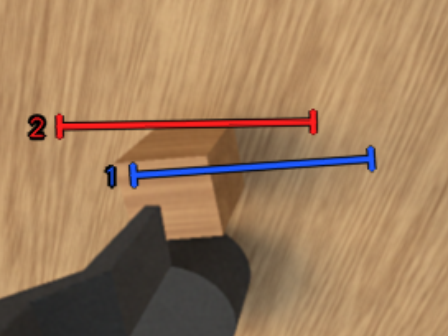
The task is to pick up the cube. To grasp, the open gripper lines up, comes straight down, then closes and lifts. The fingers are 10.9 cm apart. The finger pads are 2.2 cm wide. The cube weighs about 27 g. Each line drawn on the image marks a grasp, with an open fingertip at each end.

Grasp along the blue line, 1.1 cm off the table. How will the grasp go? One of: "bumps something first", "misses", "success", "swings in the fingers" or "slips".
success
